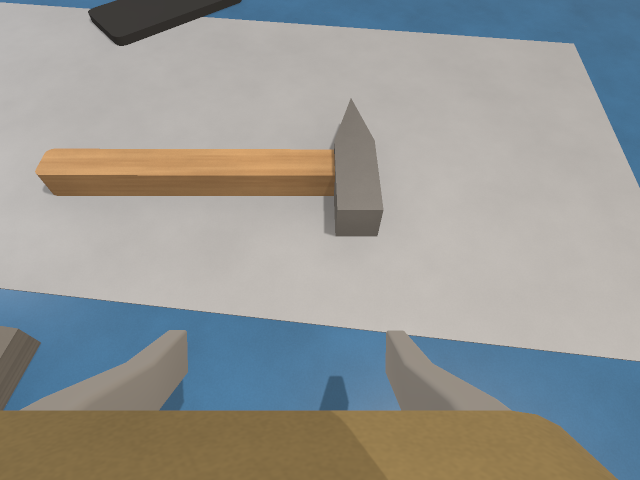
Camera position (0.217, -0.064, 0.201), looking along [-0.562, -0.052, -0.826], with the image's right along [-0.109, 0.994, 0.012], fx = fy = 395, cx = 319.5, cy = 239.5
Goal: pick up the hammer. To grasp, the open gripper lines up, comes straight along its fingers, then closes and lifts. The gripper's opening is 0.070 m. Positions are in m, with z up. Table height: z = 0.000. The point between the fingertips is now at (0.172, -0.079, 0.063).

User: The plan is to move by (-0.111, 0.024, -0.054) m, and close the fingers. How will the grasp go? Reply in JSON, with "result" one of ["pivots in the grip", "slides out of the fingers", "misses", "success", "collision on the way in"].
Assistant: {"result": "success"}
